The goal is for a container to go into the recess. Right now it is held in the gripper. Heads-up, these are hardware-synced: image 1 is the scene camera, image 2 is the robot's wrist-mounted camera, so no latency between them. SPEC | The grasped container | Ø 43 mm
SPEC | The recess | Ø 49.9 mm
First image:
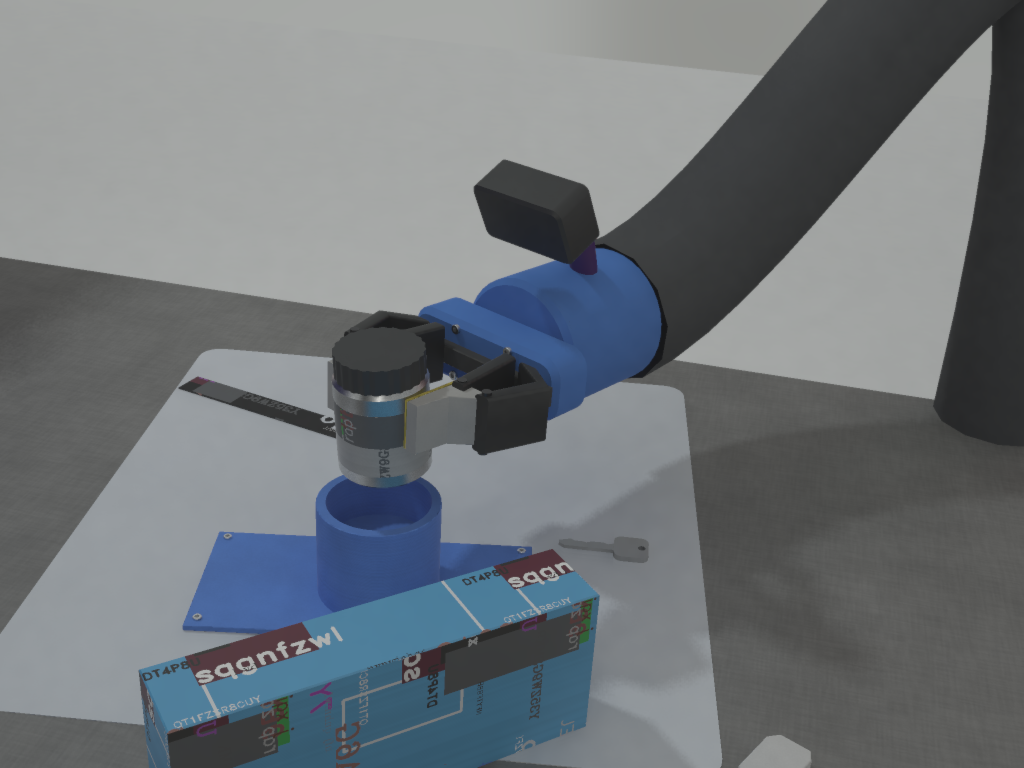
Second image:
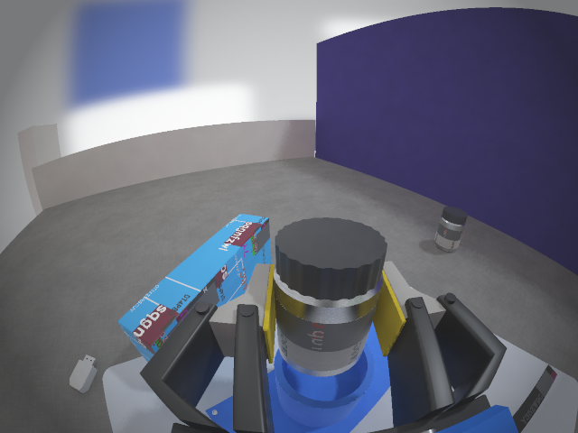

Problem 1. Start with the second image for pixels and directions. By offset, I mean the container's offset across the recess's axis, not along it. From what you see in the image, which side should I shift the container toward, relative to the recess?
The right
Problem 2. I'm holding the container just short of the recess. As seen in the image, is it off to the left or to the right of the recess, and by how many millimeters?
To the left, 4.3 mm
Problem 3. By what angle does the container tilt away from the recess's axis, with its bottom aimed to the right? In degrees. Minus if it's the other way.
1
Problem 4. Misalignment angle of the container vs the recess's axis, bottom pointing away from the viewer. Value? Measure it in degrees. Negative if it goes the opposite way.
-4
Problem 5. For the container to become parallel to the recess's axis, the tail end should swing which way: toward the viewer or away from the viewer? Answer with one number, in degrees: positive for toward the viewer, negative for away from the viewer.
4
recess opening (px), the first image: [379, 500]
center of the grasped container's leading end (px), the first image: [385, 464]
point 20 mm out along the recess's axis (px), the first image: [379, 464]
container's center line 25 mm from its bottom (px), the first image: [383, 417]
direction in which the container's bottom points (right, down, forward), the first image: [0.00, 0.86, 0.50]
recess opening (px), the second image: [325, 362]
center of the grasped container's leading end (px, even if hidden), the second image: [320, 343]
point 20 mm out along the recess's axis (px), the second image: [329, 344]
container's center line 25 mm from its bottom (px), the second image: [324, 309]
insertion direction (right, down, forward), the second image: [0.00, 0.90, 0.43]
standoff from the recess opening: 22.0 mm
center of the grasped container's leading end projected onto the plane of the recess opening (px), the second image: [317, 362]
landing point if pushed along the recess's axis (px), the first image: [385, 504]
